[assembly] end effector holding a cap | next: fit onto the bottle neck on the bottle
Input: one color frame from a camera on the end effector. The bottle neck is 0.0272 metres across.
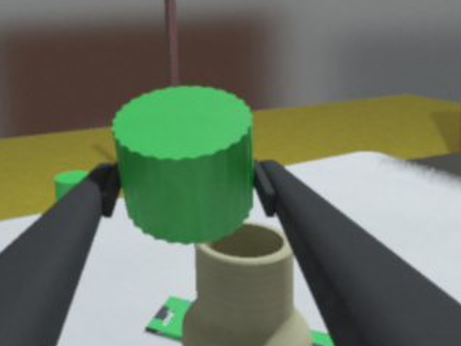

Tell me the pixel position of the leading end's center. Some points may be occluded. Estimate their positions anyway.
(188, 198)
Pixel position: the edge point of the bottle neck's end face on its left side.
(196, 237)
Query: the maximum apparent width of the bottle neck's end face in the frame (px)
96 px
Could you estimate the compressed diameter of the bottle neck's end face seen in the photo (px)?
40 px
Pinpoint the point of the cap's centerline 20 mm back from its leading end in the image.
(182, 134)
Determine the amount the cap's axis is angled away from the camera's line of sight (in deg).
50°
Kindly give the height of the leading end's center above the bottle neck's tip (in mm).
16 mm
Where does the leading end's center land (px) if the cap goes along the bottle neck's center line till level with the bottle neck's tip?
(190, 255)
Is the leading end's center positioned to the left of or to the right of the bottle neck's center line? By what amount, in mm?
left, 14 mm
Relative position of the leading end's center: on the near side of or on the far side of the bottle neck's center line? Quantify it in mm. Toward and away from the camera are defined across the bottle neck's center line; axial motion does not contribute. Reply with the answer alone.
near side, 11 mm
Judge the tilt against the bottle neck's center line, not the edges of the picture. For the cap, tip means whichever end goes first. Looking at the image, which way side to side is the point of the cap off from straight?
Right
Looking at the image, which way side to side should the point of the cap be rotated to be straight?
Left
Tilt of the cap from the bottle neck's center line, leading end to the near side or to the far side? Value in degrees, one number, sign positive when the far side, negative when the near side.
+19
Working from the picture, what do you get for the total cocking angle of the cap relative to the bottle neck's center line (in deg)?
19°
